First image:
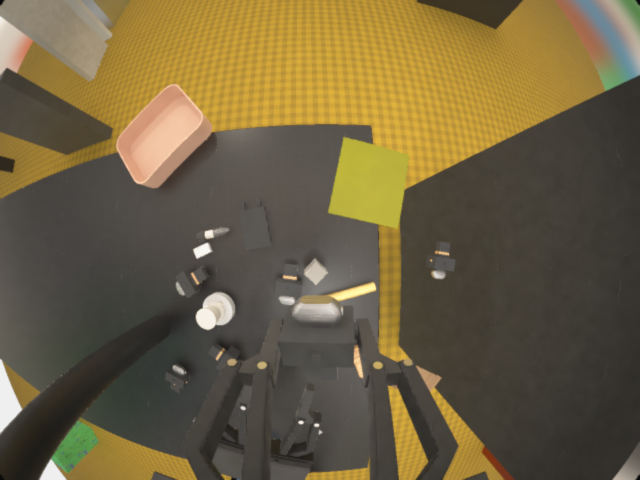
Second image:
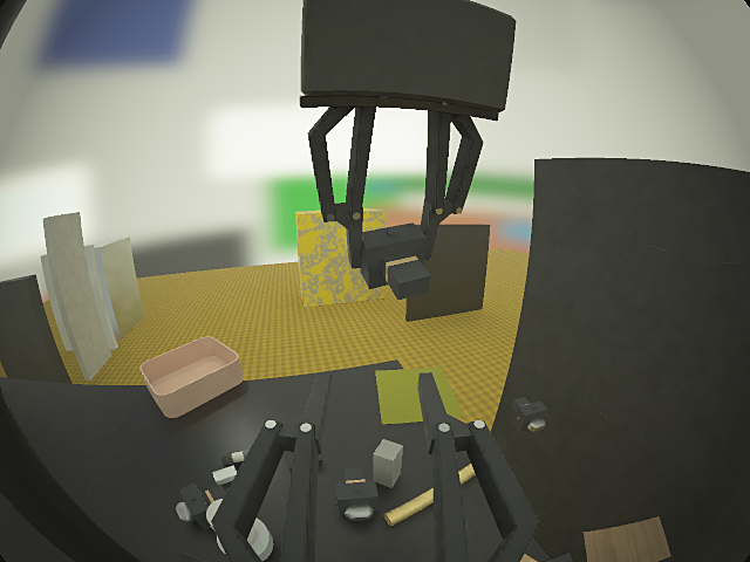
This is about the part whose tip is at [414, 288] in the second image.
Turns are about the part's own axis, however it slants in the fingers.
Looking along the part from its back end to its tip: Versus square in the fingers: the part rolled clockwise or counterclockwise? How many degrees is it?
5 degrees clockwise

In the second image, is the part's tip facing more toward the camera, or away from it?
toward

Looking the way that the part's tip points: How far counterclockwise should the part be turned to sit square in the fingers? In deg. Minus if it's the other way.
+5

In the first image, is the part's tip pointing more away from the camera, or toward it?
away
